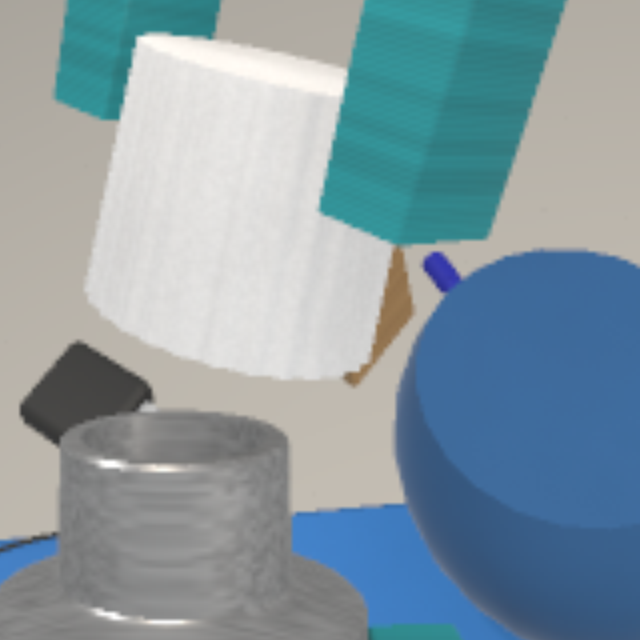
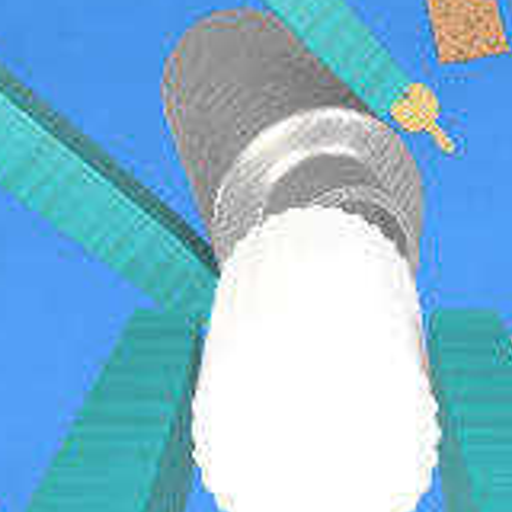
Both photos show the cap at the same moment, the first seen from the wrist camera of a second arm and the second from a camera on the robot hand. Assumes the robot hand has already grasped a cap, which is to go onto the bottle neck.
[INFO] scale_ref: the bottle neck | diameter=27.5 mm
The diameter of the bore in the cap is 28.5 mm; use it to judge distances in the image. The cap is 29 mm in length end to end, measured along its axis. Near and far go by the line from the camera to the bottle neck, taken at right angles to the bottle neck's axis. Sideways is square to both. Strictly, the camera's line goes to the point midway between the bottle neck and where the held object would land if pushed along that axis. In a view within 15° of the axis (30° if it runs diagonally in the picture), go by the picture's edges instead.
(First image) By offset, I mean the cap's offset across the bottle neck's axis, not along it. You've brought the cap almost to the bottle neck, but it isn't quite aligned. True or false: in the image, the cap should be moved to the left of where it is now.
True
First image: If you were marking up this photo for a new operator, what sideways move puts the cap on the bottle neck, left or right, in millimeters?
Left, 6 mm
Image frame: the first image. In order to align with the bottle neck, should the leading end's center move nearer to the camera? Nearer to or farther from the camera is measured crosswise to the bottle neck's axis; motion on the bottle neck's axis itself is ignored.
No
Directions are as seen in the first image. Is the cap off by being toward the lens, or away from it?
Toward the lens, 9 mm.
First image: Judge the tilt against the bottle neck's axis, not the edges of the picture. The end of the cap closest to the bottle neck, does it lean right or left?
It leans left.
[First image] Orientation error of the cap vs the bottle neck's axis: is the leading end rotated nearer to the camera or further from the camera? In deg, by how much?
11° further
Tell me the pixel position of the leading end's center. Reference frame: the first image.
x=226, y=315
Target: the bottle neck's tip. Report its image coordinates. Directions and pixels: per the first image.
x=174, y=435
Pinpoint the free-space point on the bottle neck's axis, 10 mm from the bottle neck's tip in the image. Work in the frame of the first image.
x=173, y=348
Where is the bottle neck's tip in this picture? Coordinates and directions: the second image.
x=350, y=262
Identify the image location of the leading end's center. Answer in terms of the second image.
x=316, y=305
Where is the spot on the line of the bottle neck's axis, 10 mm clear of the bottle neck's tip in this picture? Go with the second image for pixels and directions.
x=368, y=291
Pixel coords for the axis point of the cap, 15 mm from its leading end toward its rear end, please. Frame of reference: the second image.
x=315, y=363
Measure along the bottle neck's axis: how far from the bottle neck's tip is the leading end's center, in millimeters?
15 mm
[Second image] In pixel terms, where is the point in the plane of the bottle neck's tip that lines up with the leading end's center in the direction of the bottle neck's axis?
x=293, y=260
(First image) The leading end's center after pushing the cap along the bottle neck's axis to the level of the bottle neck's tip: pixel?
x=229, y=454
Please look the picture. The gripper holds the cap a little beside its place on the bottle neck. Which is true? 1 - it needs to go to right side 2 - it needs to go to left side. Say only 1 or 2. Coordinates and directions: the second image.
1
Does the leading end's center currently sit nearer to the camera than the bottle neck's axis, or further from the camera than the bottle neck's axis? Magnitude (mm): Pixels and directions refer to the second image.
7 mm nearer
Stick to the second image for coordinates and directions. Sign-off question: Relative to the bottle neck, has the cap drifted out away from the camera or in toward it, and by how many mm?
In toward the camera, 7 mm
